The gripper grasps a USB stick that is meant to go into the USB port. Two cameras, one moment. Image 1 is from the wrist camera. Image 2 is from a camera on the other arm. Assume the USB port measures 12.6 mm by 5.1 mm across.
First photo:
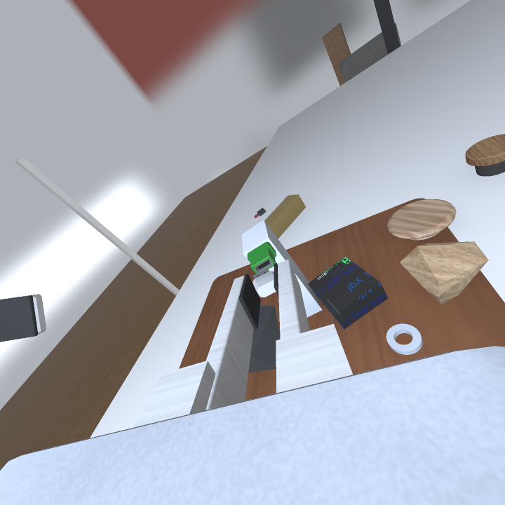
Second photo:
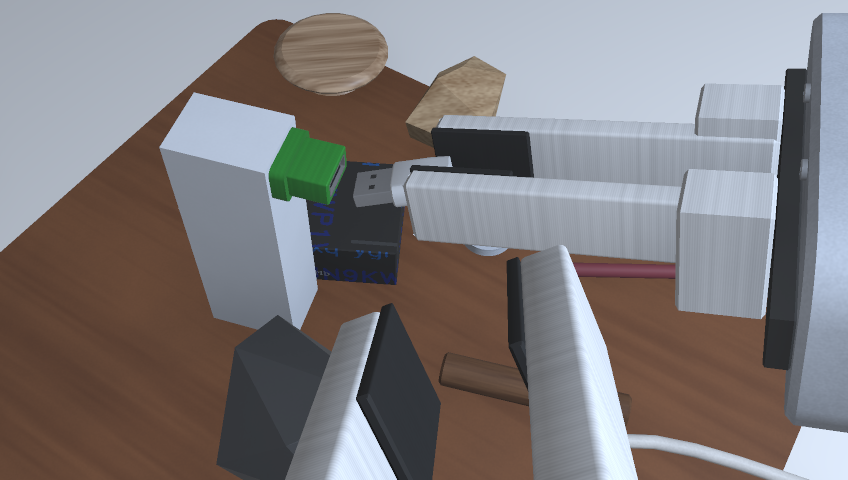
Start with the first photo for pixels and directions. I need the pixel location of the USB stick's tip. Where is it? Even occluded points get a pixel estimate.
[261, 274]
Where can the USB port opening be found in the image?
[263, 266]
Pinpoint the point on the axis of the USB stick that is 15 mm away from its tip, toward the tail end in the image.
[265, 281]
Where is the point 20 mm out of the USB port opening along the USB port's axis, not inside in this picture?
[266, 283]
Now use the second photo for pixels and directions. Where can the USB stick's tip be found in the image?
[356, 189]
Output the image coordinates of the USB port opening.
[337, 175]
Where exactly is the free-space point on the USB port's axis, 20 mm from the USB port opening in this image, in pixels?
[398, 190]
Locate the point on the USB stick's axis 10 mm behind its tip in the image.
[388, 185]
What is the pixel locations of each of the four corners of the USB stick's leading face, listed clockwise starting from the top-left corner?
[357, 172], [360, 183], [356, 207], [352, 196]
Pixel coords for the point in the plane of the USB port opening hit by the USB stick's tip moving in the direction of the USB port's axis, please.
[334, 184]
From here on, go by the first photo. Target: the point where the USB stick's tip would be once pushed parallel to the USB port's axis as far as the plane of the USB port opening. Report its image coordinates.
[260, 268]
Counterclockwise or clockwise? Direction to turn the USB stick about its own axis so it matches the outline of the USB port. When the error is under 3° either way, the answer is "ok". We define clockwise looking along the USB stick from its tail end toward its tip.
Counterclockwise
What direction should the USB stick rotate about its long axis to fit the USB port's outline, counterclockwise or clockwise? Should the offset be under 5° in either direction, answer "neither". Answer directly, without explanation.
Counterclockwise
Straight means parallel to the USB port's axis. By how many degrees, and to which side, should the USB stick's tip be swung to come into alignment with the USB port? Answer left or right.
8 degrees, right
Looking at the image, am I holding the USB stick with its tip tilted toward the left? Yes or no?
Yes
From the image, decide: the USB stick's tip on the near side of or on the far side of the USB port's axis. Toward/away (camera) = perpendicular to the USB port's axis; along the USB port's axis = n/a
Far side
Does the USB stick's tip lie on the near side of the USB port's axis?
No
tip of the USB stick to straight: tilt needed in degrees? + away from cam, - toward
-20°
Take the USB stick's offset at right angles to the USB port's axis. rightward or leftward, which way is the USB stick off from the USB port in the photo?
leftward
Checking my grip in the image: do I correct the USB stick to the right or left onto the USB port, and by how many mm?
Right, 3 mm
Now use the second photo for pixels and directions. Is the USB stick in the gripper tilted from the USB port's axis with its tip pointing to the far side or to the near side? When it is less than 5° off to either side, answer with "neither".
neither
